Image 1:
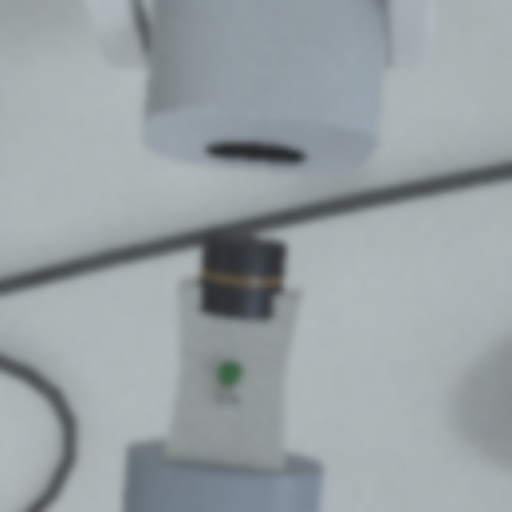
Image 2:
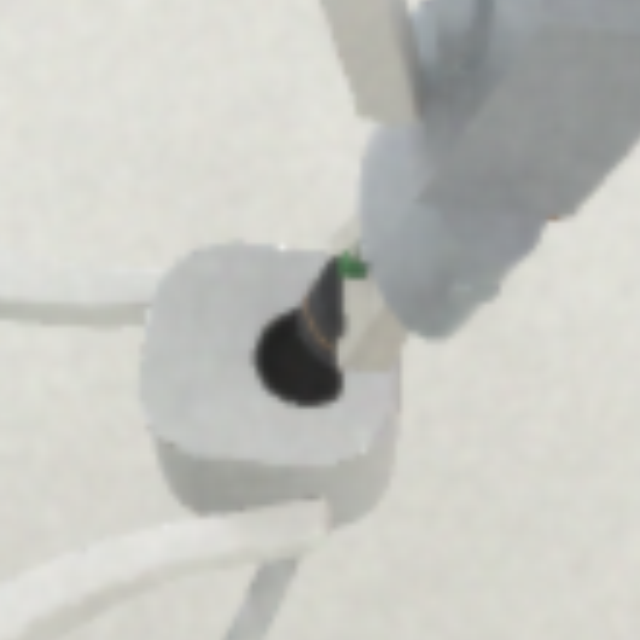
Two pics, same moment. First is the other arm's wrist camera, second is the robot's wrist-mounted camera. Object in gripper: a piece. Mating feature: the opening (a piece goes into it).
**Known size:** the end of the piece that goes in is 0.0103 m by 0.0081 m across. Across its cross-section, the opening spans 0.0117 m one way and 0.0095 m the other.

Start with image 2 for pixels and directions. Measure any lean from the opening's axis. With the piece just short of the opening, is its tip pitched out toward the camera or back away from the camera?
Back away from the camera

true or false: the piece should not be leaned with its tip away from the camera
true

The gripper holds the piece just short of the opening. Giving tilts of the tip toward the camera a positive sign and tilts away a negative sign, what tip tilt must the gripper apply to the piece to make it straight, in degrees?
+4°

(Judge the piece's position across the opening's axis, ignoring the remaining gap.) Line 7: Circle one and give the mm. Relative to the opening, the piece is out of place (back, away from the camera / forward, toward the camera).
Forward, toward the camera, 1 mm

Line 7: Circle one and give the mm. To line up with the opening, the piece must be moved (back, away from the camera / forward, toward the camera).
Back, away from the camera, 1 mm

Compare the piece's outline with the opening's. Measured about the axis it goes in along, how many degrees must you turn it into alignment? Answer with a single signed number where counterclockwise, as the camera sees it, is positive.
-10 degrees

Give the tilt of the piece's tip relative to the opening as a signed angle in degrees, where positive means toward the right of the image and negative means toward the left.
-17°

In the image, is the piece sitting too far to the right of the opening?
Yes

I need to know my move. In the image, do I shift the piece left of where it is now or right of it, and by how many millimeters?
Left of it, 4 mm

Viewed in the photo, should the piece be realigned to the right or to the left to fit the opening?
Left
